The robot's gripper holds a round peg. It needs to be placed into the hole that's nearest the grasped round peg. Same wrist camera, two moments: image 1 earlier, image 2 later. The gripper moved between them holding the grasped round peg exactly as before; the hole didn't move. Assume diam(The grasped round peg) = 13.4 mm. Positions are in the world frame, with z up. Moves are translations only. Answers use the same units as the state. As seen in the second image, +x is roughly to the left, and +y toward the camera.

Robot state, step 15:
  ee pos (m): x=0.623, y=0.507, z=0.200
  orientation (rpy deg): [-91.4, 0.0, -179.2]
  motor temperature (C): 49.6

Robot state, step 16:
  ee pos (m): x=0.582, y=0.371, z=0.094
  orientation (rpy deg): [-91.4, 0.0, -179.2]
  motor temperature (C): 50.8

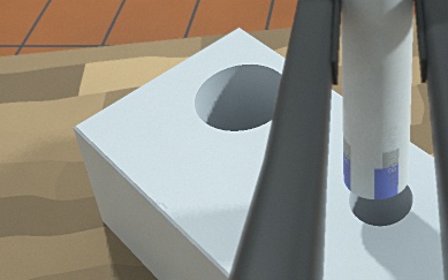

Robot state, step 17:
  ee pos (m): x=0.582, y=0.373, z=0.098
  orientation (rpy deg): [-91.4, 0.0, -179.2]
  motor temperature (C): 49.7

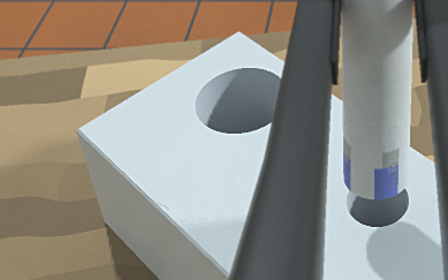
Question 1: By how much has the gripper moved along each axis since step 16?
x=0.000, y=0.002, z=0.004
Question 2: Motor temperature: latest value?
49.7 C
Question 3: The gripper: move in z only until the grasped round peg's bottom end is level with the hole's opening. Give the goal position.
x=0.582, y=0.373, z=0.084
